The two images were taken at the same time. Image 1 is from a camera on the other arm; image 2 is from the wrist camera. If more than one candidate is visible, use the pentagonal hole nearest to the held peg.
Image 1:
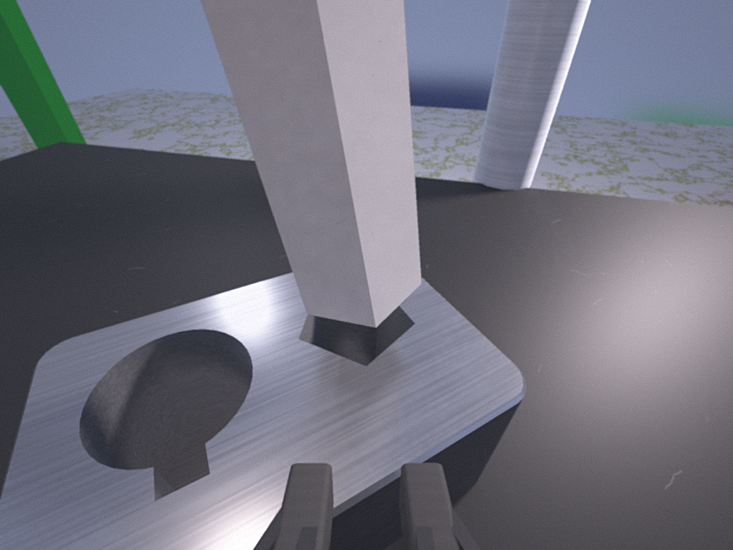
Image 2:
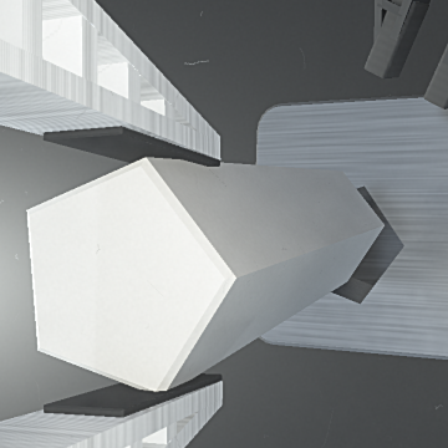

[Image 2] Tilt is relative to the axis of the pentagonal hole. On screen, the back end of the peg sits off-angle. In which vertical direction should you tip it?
Up
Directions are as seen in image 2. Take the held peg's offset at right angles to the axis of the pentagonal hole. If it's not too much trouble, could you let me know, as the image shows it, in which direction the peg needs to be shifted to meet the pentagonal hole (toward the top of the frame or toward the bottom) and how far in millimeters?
Toward the bottom of the frame, 5.8 mm
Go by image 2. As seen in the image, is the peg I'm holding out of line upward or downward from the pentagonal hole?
upward
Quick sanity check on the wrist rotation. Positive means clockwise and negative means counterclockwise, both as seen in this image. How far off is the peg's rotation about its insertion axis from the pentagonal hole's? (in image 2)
-3°
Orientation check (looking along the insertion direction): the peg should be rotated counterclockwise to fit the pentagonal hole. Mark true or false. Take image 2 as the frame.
False
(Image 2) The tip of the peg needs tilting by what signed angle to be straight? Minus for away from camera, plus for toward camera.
+8°
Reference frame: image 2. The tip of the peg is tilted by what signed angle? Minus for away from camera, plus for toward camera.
-8°
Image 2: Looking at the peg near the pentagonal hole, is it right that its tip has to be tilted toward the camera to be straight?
Yes
